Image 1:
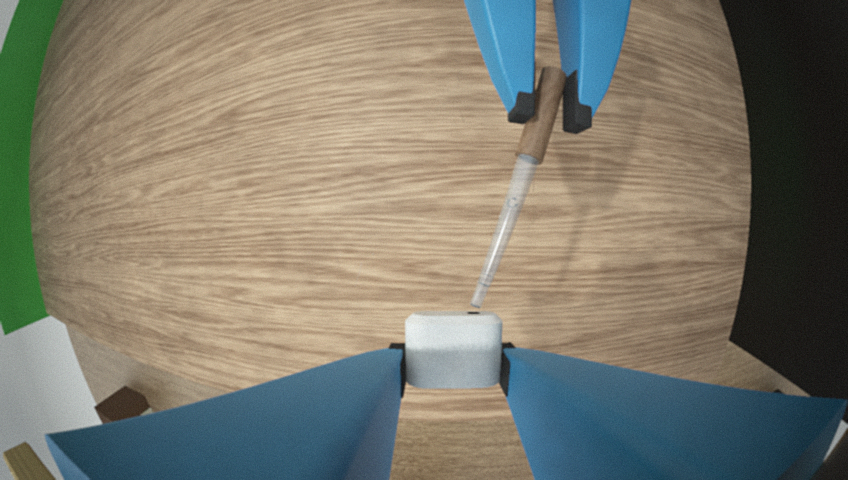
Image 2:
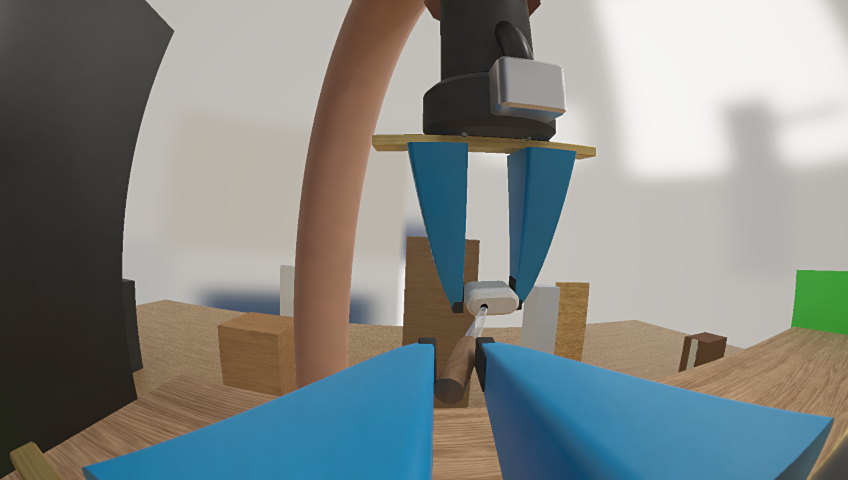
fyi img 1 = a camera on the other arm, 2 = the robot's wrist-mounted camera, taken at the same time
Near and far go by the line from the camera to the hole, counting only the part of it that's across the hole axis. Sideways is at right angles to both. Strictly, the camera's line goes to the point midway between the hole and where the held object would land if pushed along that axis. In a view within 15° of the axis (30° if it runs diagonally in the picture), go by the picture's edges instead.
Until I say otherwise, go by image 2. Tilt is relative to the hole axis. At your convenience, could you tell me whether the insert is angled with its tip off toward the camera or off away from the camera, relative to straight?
Away

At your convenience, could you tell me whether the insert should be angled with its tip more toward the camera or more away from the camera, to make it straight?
Toward

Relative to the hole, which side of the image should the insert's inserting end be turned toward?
Left

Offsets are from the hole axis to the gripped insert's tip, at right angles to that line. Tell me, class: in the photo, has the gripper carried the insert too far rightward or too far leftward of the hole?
It has carried it too far leftward.
